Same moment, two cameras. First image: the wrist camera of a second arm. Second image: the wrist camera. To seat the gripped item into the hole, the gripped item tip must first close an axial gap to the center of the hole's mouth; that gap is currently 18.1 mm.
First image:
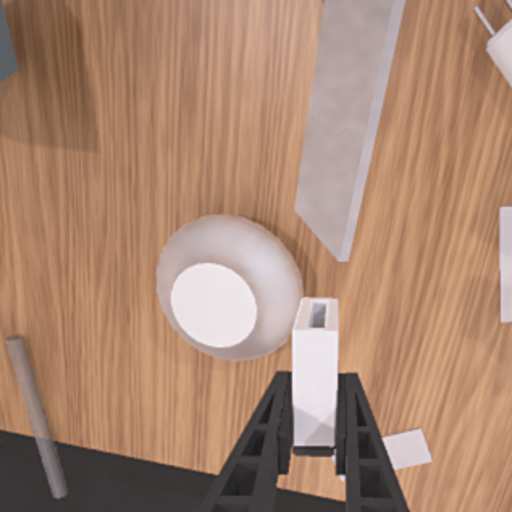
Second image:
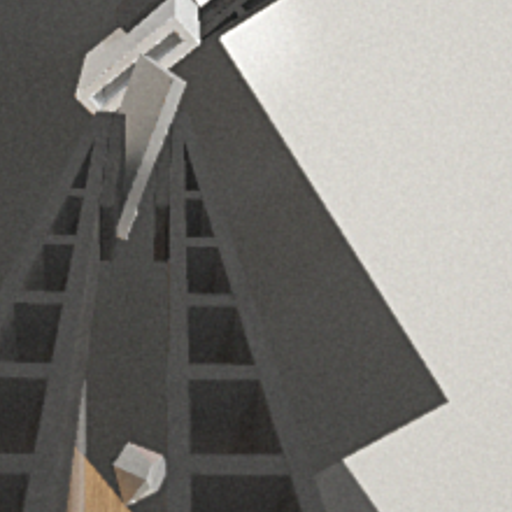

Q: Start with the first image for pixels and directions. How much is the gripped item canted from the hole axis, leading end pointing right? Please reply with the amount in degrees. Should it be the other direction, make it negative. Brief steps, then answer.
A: Leading end at (319, 234)
30 mm back along its center line: (343, 99)
If it were straight, that would be at (321, 94)
The difference has a component of 21.6 px right
At about 4.71 px/mm, that's 21.6 / 4.71 = 4.6 mm
Its back end leans asin(4.6 / 30) = 9° that way, so its leading end points left
So: -9
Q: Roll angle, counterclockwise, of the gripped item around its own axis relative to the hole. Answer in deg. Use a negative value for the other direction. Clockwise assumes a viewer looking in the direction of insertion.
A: 27
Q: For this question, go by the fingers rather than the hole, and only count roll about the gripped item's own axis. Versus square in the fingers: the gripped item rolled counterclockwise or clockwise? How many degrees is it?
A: Clockwise, 19°
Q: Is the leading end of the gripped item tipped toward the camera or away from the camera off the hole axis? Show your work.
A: If it were straight, the gripped item would be seen about 84° from end-on
It's seen about 66° from end-on
Its back end leans 84 - 66 = 18° toward the camera, so its leading end points away from the camera
So: Away
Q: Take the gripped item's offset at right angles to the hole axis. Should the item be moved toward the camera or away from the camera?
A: toward the camera
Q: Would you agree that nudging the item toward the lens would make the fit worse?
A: No
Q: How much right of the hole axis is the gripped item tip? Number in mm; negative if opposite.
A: 0.0
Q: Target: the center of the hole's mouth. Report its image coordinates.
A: (318, 312)
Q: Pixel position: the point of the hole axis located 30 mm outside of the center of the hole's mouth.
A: (320, 182)
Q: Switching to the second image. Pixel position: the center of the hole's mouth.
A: (136, 70)
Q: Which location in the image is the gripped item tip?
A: (124, 108)
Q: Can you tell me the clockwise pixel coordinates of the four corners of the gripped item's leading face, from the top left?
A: (139, 53), (148, 56), (109, 162), (100, 158)
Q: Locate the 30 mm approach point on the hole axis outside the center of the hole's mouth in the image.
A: (130, 123)
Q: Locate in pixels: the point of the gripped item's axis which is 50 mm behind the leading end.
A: (140, 142)
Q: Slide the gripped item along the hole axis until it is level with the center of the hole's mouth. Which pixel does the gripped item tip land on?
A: (128, 77)
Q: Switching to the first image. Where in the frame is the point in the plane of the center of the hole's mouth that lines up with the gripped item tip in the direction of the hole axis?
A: (318, 309)
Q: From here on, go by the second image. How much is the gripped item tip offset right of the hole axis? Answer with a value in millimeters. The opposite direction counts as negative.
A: -1.9
